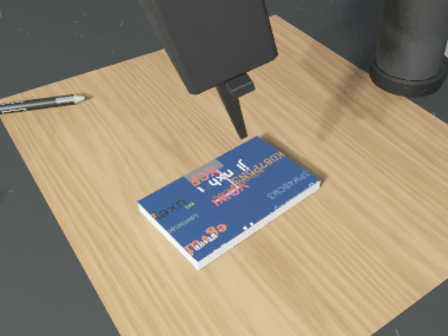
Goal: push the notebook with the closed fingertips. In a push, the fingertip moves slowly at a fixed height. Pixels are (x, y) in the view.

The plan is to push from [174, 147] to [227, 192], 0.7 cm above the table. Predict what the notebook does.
It slides along with almost no turn.
